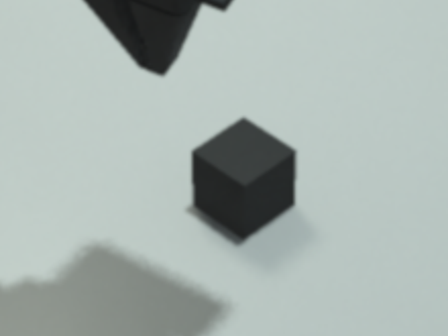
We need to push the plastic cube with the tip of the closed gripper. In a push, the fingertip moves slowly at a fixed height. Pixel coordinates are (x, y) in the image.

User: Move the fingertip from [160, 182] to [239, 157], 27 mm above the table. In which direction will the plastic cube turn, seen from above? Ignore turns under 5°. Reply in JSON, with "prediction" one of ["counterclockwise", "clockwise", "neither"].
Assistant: {"prediction": "clockwise"}
